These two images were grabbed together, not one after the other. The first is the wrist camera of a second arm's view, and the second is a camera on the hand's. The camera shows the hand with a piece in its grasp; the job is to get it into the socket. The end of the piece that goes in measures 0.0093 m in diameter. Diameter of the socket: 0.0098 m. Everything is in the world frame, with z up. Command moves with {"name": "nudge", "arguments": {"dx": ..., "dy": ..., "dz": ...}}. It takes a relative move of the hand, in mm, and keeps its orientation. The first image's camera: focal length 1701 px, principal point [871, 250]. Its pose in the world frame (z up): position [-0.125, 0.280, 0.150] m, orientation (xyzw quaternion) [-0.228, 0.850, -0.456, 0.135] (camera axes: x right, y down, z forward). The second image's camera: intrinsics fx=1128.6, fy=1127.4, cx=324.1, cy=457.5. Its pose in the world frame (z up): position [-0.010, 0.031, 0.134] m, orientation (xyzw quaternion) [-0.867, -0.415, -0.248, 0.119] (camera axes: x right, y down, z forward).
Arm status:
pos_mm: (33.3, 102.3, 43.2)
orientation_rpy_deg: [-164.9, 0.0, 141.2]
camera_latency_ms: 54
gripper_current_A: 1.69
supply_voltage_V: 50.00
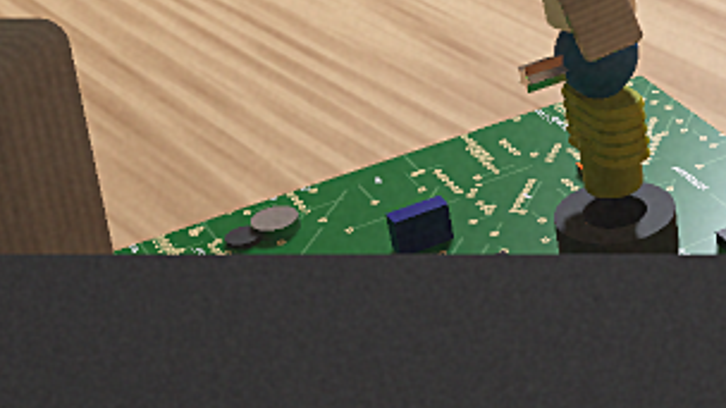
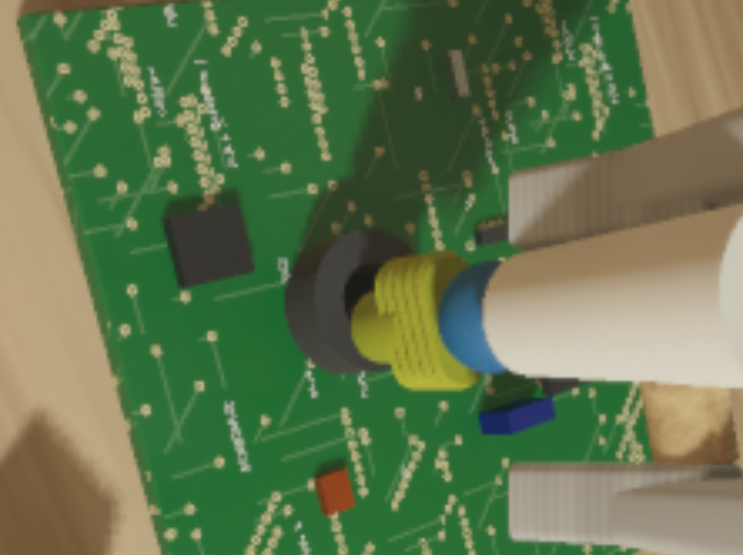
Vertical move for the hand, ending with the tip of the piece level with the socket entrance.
{"name": "nudge", "arguments": {"dx": 0.0, "dy": 0.0, "dz": -2.4}}

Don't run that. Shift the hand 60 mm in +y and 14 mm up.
{"name": "nudge", "arguments": {"dx": 0.0, "dy": 60.0, "dz": 14.0}}
